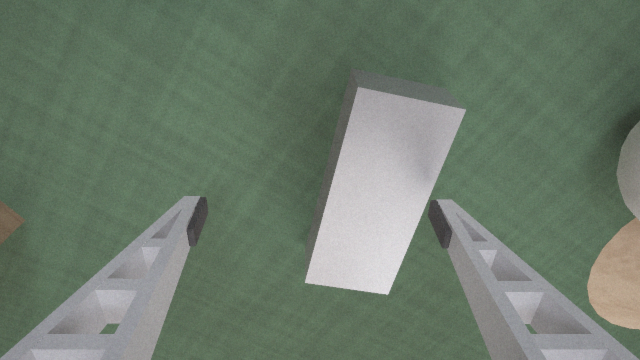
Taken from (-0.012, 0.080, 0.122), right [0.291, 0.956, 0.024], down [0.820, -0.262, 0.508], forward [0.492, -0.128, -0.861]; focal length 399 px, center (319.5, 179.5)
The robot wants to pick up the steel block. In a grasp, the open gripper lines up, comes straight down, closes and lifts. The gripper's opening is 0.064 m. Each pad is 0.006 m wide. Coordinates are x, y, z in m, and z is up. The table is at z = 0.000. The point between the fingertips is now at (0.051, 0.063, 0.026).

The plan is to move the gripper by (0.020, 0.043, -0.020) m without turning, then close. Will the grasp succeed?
No.

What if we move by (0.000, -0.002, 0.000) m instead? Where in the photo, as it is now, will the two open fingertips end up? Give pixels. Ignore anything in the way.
(201, 206) and (422, 208)

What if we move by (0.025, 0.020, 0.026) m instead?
(298, 318) and (544, 318)

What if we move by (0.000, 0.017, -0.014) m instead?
(267, 164) and (469, 168)
